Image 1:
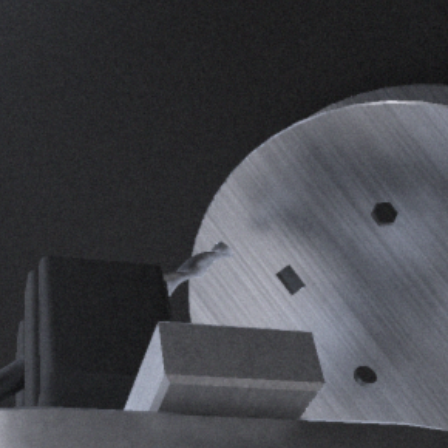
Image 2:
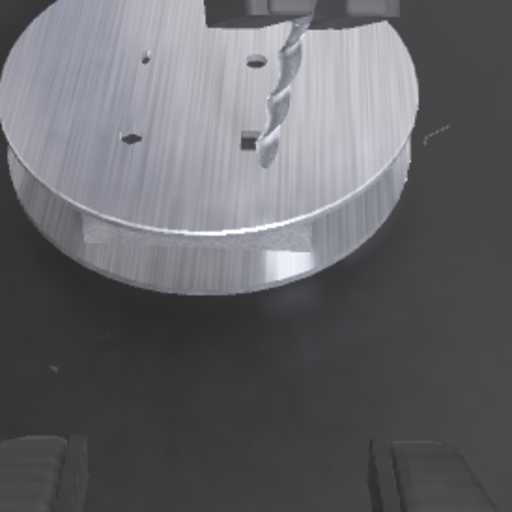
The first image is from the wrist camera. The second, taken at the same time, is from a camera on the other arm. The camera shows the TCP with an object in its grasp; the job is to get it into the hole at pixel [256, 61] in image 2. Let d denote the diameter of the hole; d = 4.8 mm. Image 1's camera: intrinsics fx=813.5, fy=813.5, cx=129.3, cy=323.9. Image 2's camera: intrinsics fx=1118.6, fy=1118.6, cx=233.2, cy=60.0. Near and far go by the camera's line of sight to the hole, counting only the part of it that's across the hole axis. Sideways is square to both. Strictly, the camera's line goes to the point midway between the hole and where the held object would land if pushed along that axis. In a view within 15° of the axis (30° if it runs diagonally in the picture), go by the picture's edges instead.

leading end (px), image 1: (225, 249)
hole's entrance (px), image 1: (365, 376)
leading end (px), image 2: (263, 159)
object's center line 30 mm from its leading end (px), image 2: (292, 43)
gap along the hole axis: 0.77 cm
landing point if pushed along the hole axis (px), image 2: (262, 188)
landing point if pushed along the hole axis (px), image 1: (242, 237)
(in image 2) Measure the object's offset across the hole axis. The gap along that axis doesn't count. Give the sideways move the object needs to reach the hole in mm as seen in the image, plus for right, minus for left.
-1.9 mm
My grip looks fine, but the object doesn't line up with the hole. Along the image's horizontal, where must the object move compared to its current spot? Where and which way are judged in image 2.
To the left of it.
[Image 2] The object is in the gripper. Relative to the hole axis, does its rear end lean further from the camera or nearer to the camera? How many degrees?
nearer, 3°
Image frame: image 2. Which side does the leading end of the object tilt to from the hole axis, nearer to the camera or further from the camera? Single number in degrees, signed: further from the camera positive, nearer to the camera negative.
+3
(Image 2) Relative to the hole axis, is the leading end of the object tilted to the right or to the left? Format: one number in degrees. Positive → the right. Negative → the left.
-8
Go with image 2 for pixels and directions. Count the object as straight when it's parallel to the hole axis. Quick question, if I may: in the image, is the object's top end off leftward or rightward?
It is off 8° rightward.
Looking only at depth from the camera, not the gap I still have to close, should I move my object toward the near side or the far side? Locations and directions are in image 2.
Toward the far side.
